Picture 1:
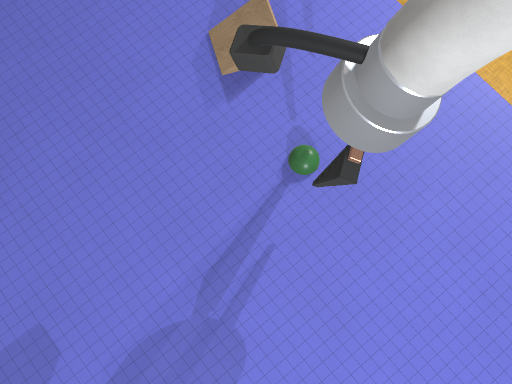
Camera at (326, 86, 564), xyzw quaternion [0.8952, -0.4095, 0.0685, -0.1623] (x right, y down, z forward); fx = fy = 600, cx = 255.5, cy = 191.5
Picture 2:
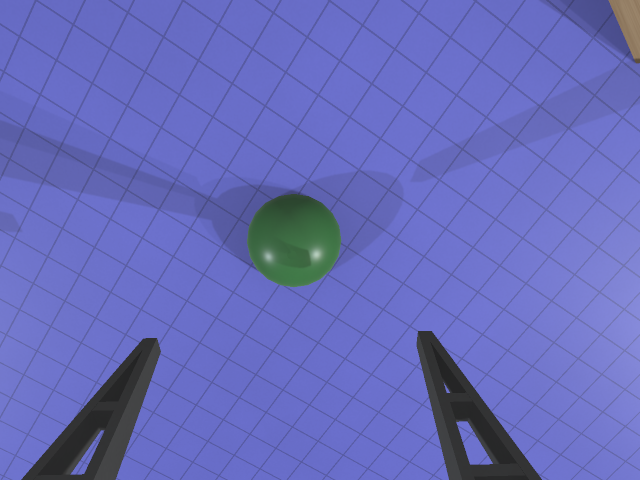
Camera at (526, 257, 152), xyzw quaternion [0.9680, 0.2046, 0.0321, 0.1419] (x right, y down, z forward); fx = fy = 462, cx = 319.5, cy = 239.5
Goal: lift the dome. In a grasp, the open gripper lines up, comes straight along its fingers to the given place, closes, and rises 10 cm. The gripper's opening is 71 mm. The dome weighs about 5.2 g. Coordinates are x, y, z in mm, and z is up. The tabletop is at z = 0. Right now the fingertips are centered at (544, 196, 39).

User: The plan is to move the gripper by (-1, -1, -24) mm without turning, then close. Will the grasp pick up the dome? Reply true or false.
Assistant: false

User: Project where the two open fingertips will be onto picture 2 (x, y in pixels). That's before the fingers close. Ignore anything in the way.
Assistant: (179, 308) and (397, 303)

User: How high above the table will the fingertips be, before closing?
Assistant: 14 mm
